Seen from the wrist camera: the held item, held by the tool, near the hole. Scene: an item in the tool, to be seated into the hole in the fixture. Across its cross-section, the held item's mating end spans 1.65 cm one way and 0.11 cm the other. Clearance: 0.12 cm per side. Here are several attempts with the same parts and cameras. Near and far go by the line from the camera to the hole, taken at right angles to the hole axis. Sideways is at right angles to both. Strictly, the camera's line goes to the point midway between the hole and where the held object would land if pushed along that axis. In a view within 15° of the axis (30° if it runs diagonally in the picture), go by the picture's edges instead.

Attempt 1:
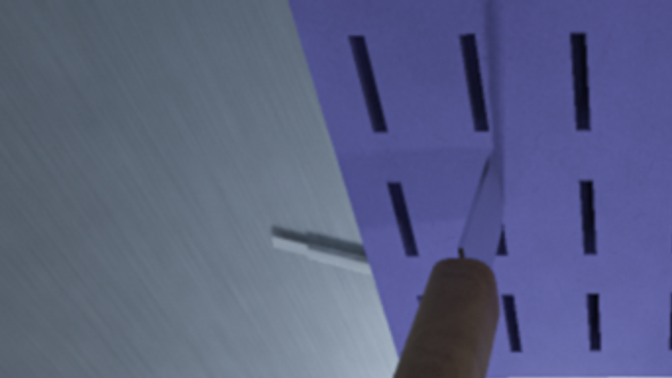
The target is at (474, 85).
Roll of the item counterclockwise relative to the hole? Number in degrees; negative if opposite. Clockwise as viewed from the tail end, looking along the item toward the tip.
-1

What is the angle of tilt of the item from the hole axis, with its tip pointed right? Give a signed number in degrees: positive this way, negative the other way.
0

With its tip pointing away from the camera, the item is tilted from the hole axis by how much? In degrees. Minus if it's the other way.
0

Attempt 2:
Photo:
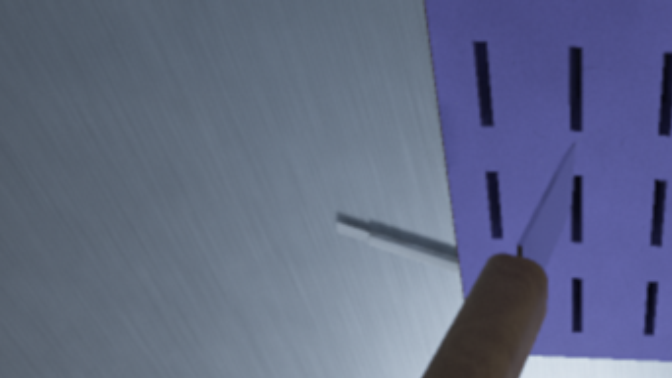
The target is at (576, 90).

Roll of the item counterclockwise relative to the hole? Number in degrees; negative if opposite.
-5

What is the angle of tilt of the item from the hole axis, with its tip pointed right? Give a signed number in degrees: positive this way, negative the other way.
8

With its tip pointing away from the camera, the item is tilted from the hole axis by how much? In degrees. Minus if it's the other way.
-5

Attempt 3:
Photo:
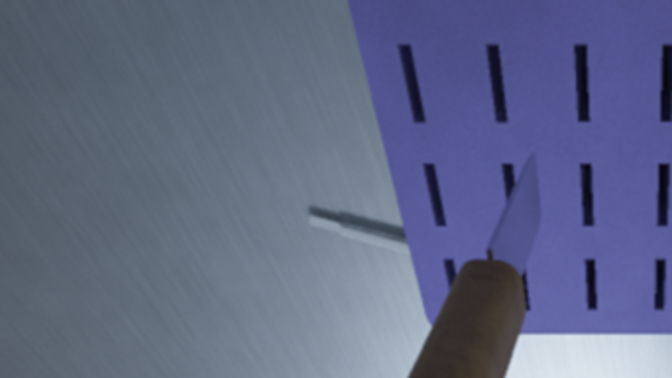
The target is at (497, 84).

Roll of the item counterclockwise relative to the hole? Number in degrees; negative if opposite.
0

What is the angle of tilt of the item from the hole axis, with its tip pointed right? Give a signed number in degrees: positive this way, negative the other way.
4
